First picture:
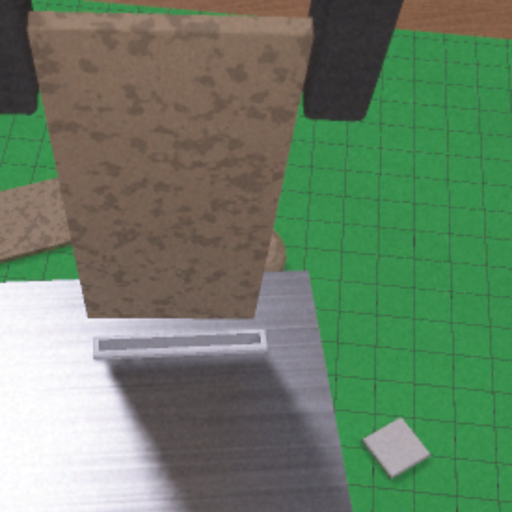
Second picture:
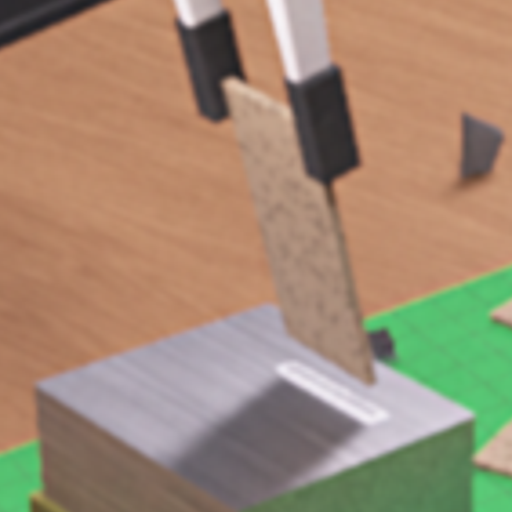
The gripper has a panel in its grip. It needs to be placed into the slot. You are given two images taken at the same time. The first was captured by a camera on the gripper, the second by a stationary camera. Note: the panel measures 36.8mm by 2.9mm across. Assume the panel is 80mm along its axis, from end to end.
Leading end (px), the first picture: [171, 313]
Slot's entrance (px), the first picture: [179, 341]
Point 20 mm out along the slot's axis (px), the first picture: [178, 279]
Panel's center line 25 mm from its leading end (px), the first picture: [171, 252]
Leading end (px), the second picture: [331, 359]
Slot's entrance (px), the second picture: [331, 390]
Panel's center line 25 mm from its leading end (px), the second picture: [313, 283]
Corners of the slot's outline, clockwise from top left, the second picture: [283, 367], [293, 364], [381, 413], [372, 417]
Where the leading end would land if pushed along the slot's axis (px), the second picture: [331, 386]
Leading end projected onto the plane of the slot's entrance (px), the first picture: [171, 337]

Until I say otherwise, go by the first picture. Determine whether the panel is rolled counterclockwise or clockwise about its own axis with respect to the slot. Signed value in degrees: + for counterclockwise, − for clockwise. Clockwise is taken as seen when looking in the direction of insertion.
-3

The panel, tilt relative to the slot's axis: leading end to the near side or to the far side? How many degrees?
14° to the far side

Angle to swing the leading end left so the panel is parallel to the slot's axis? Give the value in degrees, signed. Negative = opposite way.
-1

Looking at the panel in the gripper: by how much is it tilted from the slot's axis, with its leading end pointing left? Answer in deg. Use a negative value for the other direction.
1

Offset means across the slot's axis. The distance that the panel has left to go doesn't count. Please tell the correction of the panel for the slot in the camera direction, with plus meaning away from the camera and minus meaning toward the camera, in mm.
-1.4 mm
